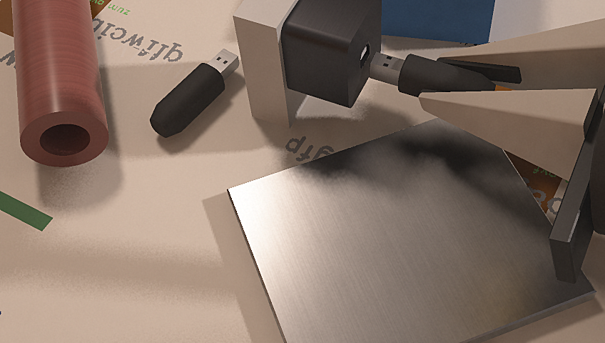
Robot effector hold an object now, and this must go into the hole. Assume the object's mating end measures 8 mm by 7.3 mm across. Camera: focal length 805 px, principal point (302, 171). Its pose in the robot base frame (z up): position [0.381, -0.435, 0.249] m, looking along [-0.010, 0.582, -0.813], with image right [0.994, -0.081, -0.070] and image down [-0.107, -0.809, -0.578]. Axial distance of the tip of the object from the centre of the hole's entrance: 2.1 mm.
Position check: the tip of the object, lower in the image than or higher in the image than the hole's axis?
Lower

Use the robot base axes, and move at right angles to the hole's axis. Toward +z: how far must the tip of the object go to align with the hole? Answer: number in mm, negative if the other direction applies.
6.0

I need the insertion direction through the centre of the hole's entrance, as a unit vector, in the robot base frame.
[-0.86, 0.50, 0.00]

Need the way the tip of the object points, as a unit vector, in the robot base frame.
[-0.88, 0.48, 0.02]

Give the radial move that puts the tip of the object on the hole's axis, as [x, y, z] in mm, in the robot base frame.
[-1.2, -2.1, 6.0]

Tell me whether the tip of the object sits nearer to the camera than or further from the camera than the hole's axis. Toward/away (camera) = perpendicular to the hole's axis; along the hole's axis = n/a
Further

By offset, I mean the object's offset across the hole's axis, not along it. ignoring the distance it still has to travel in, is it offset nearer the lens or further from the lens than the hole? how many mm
further from the lens, 6.1 mm

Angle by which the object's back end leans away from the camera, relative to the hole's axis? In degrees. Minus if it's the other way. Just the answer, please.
2

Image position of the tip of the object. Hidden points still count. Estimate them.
(372, 63)

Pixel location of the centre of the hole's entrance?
(364, 55)

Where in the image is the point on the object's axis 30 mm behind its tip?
(451, 86)

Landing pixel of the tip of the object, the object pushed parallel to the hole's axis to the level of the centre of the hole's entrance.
(367, 62)

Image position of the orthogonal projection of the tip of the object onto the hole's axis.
(370, 56)
